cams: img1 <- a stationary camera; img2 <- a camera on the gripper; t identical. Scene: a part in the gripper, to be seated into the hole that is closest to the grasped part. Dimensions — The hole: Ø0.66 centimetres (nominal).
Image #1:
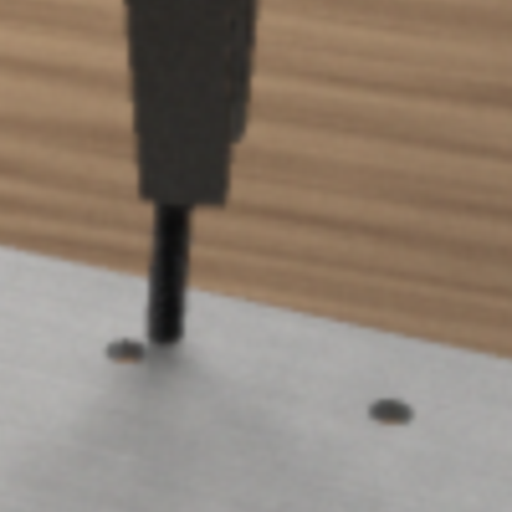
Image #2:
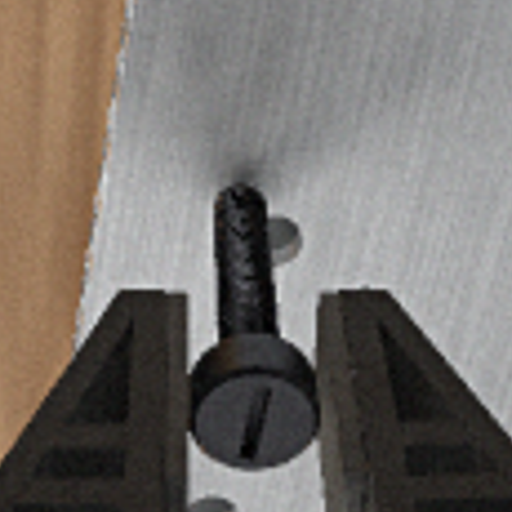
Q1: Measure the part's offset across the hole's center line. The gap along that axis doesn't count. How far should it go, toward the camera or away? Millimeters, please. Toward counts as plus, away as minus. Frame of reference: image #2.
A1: -5.3 mm
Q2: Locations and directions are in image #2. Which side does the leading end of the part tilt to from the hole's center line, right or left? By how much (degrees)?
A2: 0 degrees
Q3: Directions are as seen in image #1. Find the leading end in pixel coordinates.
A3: (164, 335)
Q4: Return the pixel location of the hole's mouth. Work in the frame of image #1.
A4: (127, 351)
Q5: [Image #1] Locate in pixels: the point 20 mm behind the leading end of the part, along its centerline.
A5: (172, 226)
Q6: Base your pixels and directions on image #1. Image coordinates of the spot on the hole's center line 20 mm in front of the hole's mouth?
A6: (134, 242)
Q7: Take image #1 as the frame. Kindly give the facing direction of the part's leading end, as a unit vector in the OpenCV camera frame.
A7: [0.06, 0.79, 0.61]
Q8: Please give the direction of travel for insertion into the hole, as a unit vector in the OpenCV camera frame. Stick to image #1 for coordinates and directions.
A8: [0.06, 0.79, 0.61]
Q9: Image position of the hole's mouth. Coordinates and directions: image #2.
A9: (273, 241)
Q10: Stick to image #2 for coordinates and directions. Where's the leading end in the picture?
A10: (240, 207)
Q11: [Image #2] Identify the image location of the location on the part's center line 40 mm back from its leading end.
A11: (254, 421)
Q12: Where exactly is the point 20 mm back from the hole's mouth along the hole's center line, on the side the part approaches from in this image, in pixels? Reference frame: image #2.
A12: (283, 337)
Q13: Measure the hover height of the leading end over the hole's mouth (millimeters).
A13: 1.1 mm
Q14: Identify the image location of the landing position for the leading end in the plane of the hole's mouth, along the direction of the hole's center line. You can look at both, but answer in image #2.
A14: (239, 202)
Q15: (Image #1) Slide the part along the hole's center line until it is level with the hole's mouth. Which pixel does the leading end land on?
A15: (163, 341)
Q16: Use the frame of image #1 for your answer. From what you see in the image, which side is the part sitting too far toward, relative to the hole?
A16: The right
